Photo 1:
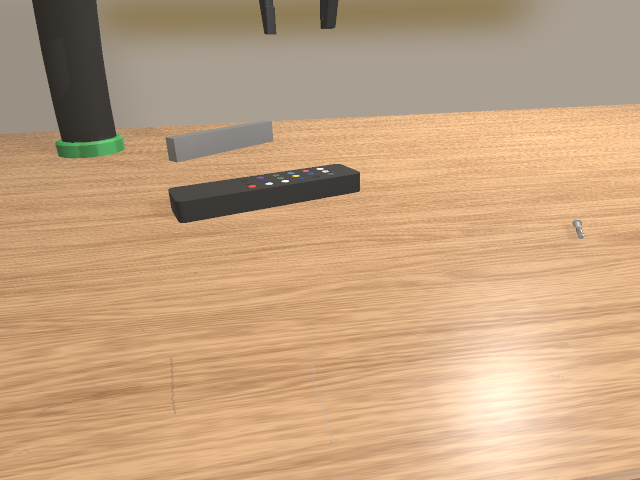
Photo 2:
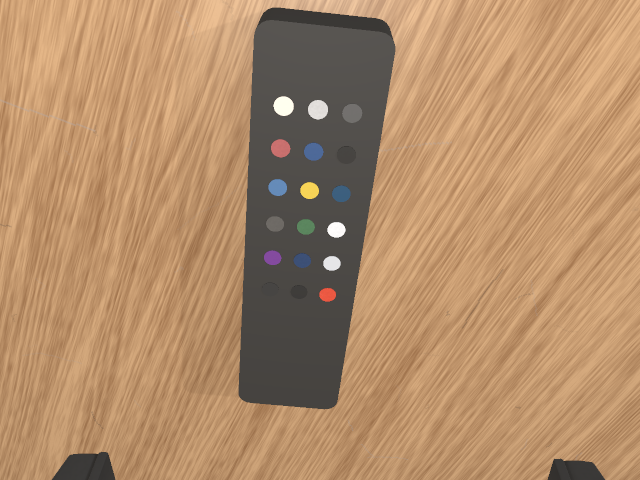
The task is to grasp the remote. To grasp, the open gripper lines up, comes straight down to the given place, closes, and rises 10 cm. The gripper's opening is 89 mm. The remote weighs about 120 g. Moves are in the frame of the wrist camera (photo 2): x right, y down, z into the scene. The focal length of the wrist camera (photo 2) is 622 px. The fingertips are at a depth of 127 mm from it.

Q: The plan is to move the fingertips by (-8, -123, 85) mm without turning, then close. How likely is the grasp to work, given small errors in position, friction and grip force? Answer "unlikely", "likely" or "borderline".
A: borderline
